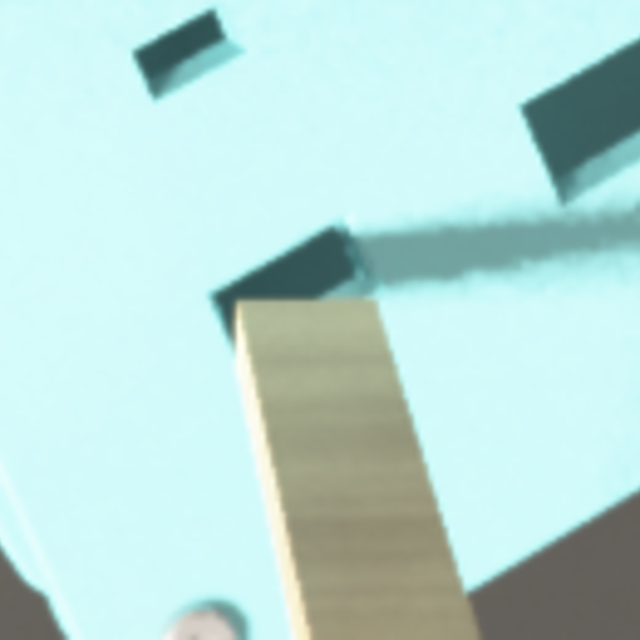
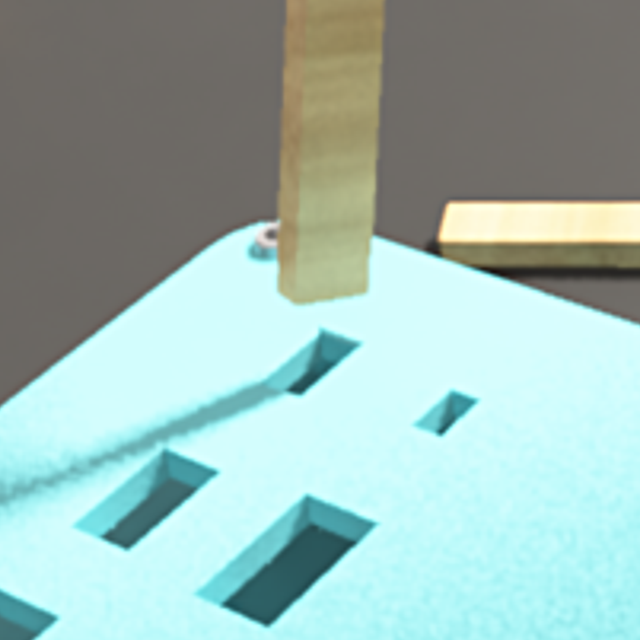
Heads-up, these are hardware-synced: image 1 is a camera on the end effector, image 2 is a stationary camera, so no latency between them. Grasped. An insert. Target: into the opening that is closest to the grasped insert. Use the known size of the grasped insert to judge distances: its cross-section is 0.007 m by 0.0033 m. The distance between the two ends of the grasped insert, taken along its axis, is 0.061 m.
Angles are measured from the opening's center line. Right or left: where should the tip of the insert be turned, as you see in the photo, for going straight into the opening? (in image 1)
left
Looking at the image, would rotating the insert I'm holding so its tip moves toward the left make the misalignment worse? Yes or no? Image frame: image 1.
No
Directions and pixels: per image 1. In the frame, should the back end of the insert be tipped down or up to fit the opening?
up
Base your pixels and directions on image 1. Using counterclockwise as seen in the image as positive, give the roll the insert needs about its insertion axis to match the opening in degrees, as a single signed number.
23
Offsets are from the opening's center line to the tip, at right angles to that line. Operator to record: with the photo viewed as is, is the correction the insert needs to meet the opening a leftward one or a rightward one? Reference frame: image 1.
Rightward
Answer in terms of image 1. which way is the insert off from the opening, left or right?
left
